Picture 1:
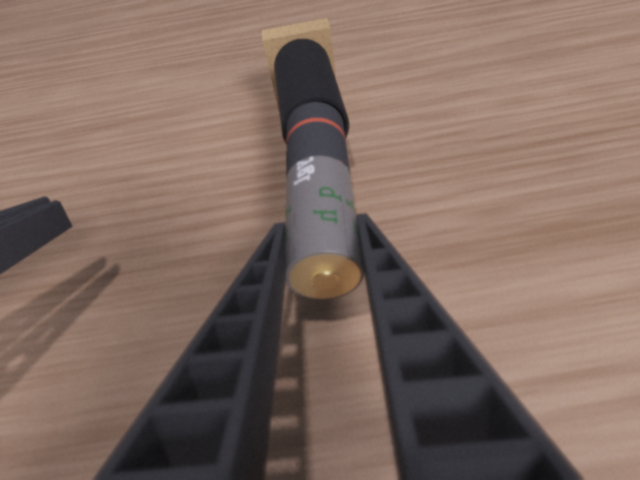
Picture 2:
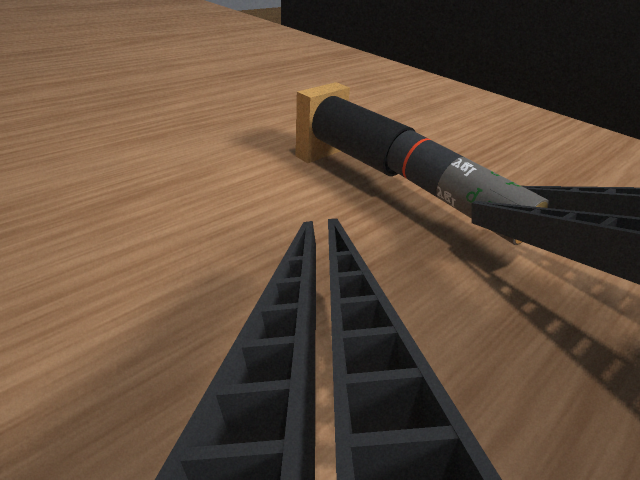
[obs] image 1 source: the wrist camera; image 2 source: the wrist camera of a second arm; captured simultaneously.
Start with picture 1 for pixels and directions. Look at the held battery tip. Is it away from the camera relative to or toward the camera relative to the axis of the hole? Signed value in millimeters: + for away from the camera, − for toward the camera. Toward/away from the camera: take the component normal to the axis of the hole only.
-1.5
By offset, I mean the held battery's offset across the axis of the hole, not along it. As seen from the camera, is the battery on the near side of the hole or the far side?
near
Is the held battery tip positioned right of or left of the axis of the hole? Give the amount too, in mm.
Left, 0.1 mm
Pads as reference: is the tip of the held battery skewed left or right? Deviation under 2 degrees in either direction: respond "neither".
neither
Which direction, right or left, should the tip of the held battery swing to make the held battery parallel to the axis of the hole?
Left
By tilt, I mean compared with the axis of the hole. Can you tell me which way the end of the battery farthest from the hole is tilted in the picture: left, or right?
Left
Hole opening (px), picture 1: (315, 129)
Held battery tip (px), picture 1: (315, 127)
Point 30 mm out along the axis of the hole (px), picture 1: (326, 178)
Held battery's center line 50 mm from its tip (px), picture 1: (321, 223)
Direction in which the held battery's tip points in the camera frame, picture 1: [-0.04, -0.74, 0.67]
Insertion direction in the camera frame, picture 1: [-0.13, -0.71, 0.69]
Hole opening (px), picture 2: (400, 152)
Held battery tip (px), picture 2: (402, 150)
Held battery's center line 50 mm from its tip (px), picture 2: (488, 198)
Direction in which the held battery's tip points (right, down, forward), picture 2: [-0.60, -0.54, 0.59]
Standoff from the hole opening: 1.0 mm
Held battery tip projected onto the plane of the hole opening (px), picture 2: (400, 149)
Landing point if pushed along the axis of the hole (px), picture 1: (314, 125)
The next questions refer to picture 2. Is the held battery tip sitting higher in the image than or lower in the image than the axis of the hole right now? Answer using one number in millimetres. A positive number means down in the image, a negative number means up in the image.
-1.2
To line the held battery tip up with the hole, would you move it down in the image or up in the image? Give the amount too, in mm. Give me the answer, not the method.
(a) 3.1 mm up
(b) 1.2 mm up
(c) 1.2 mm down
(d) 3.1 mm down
c
